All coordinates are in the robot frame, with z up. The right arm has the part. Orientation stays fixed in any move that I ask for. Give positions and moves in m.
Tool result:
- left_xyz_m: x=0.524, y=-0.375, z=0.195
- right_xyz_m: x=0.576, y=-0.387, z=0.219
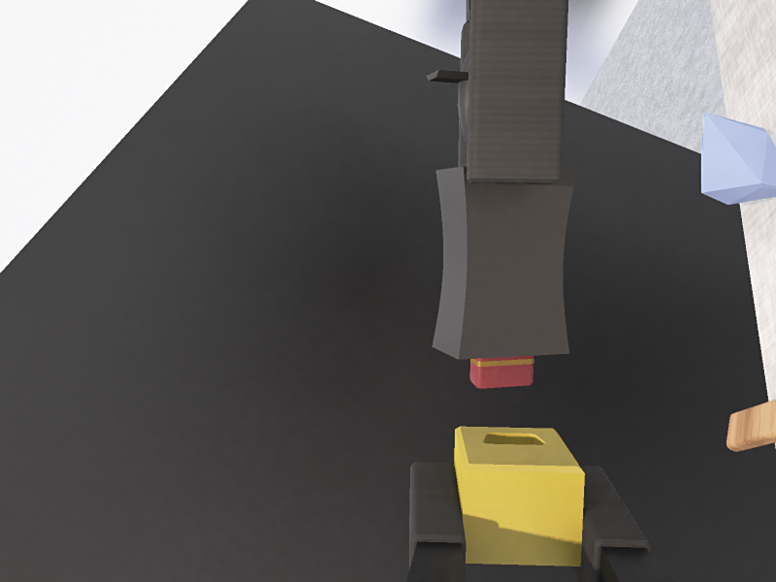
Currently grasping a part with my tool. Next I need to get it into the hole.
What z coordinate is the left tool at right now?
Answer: 0.195
